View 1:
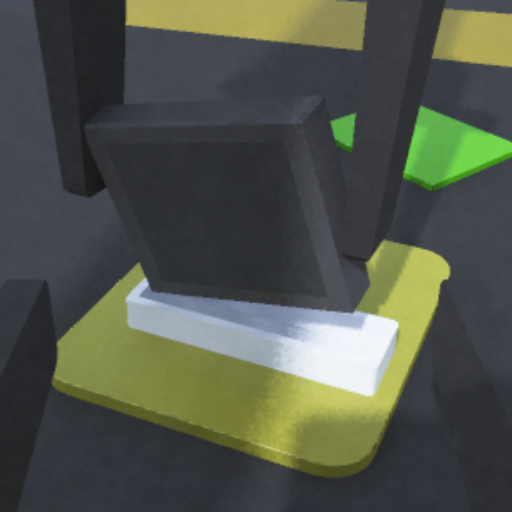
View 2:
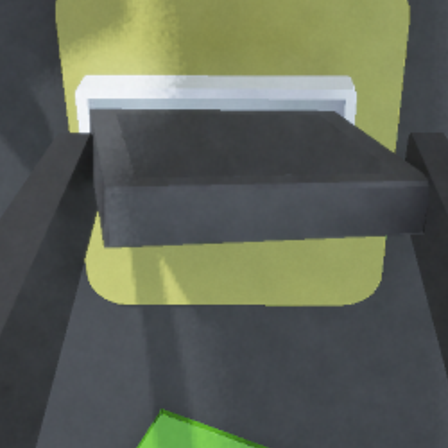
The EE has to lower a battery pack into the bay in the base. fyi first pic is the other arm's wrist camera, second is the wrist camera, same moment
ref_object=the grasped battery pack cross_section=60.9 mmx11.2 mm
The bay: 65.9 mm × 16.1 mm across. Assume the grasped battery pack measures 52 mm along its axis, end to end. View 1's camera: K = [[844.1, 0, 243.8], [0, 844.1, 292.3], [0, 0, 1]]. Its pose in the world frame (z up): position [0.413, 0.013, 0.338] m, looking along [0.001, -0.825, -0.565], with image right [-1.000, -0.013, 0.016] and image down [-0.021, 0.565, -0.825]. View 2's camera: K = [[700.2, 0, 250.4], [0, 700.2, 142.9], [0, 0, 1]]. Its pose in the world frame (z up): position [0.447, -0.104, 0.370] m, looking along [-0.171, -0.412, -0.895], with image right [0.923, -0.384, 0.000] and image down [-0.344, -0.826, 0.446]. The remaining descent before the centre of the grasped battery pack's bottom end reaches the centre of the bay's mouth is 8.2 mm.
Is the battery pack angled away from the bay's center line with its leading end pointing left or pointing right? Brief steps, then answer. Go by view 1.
Leading end at x=255, y=290
50 mm back along its center line: x=196, y=119
If it were straight, that would be at x=261, y=109
The difference has a component of 64.3 px left
At about 4.39 px/mm, that's 64.3 / 4.39 = 14.6 mm
Its tail end leans asin(14.6 / 50) = 17° that way, so its leading end points right
Answer: right

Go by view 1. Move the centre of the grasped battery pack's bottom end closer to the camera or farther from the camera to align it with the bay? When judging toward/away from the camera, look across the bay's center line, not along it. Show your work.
View 1: leading end at x=255, y=290, bay at x=260, y=310
View 2: leading end at x=215, y=130, bay at x=216, y=127
Let g be the gap along the axis, d the offset away from view 1's camera, and s the offset to the right in view 1
s ≈ -1.3 mm
In view 1 it looks 5.1 mm out along the axis: 0.81 g + 0.58 d = 5.1
In view 2 it looks 0.8 mm out along the axis: 0.43 g + 0.8 d + 0.42 s = 0.8
Solving: g = 8.3 mm, d = -2.8 mm
Answer: farther

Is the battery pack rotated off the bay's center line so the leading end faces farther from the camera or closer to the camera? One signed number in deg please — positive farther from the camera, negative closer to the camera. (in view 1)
+2

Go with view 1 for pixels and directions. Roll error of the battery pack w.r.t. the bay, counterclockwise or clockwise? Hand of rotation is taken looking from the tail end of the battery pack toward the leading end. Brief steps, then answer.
Across its leading end, its midline runs from x=165, y=281 to x=359, y=301
Matched to the bay, that would run from x=160, y=288 to x=363, y=293
So it's rolled about 6° clockwise
Answer: clockwise

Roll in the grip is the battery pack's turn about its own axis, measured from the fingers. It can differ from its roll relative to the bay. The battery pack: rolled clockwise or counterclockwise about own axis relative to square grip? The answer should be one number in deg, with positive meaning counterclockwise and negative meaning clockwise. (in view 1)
-5
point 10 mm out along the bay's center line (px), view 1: x=261, y=279
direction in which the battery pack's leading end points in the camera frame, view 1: [0.28, 0.78, 0.56]
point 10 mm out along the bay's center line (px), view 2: x=214, y=144
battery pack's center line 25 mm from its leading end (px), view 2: x=240, y=164
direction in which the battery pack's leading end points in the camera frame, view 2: [-0.26, -0.30, 0.92]
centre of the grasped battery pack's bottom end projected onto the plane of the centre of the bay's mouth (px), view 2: x=217, y=117
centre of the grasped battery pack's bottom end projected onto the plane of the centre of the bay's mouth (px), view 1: x=255, y=316
